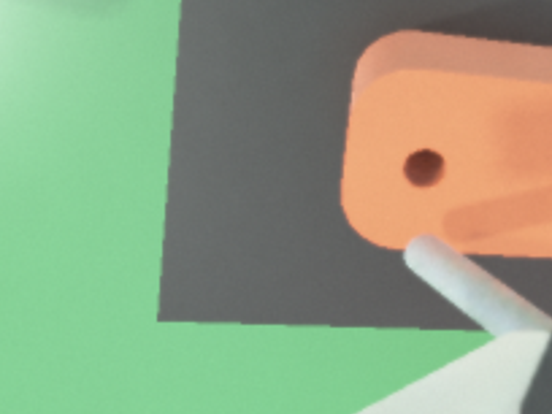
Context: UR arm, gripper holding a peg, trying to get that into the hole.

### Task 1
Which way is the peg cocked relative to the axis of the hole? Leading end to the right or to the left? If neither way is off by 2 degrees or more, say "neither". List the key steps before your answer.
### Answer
Leading end at [424, 252]
30 mm back along its center line: [517, 323]
If it were straight, that would be at [431, 344]
The difference has a component of 87.8 px to the right
At about 8.45 px/mm, that's 87.8 / 8.45 = 10.4 mm
Its back end leans asin(10.4 / 30) = 20° that way, so its leading end points to the left
Final answer: Left
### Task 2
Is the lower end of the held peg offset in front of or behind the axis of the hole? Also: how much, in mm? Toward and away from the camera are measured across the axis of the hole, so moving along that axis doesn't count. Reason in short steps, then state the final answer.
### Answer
Leading end at [424, 252], hole at [425, 169]
Gap along the axis ≈ 7.0 mm
Pushed straight in, it lands at [422, 235]
Its miss has a component of 65.7 px away from the viewer
Scale that way ≈ 6.29 px/mm
Offset = 65.7 / 6.29 = 10.4 mm
Final answer: Behind, 10.4 mm
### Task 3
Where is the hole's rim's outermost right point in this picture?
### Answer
[446, 167]
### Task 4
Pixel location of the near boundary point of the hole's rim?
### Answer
[423, 149]
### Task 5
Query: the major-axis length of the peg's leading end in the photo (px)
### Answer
41 px
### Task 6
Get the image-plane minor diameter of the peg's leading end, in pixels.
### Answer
35 px
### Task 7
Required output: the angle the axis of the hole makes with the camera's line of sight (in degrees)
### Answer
18 degrees
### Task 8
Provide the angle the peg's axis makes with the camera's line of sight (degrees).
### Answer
29 degrees
